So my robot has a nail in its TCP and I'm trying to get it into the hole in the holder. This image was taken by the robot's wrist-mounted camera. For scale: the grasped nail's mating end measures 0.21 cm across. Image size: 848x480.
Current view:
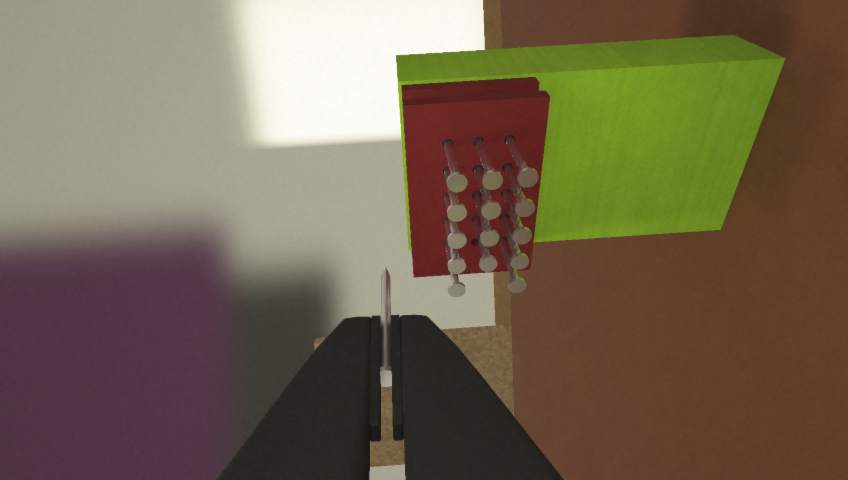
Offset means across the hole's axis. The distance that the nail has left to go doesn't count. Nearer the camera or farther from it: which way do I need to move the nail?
Farther from it.
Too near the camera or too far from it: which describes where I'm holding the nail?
Too near the camera.
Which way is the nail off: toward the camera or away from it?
Toward the camera, 17.9 mm.
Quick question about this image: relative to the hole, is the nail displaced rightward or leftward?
It's displaced leftward.
